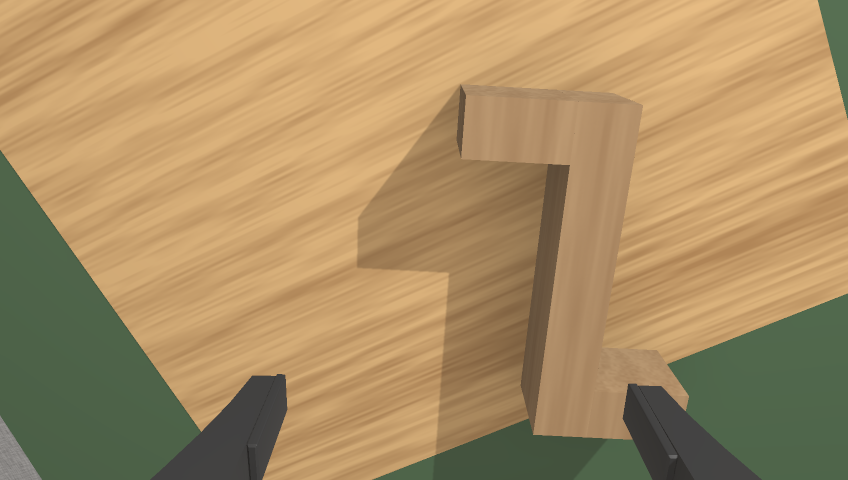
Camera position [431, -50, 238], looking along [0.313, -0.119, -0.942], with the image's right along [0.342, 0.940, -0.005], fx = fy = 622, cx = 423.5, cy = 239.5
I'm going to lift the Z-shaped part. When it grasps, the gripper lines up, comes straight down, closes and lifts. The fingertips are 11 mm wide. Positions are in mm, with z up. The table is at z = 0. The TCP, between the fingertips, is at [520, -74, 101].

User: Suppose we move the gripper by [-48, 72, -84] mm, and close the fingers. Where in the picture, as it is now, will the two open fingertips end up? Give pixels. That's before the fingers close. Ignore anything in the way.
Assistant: [472, 80] and [723, 88]

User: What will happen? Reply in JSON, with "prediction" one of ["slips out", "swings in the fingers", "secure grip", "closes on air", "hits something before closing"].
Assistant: {"prediction": "hits something before closing"}

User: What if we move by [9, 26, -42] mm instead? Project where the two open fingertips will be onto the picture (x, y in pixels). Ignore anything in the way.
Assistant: [401, 316] and [671, 323]

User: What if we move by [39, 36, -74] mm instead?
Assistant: [456, 336] and [684, 342]

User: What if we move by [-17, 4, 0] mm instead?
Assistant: [272, 332] and [622, 341]
